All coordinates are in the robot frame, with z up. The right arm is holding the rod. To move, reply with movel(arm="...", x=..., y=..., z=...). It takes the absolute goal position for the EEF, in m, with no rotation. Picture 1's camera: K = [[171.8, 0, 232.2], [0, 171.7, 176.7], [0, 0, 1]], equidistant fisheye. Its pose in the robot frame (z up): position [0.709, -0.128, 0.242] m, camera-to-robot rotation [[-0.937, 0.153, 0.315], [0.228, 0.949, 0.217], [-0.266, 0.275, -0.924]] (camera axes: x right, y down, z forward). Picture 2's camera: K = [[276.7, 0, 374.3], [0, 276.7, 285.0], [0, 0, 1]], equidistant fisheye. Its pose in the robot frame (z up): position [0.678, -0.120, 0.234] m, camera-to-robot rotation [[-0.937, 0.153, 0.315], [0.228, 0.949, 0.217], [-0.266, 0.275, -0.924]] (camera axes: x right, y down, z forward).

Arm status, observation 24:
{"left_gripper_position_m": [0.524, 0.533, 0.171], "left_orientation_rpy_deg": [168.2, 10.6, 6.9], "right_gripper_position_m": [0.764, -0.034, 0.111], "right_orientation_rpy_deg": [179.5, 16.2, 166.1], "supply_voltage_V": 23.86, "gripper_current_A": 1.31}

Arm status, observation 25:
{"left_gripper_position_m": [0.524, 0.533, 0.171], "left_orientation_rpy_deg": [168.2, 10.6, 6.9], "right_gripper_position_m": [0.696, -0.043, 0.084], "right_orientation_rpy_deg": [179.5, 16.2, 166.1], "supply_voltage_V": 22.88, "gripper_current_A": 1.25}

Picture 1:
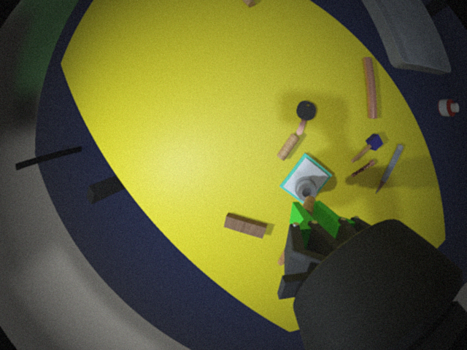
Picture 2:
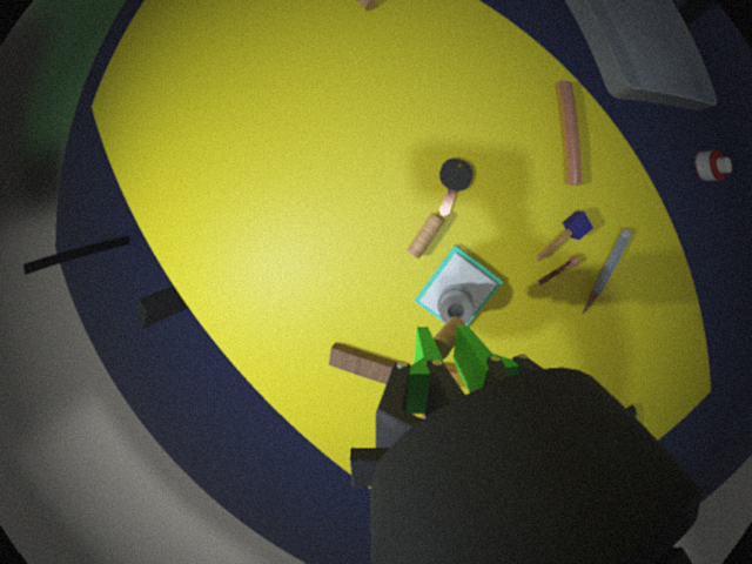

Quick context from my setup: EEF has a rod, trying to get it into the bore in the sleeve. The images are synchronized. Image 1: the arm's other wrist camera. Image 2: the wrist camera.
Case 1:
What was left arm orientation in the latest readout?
[168.2, 10.6, 6.9]
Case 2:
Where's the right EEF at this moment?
[0.696, -0.043, 0.084]
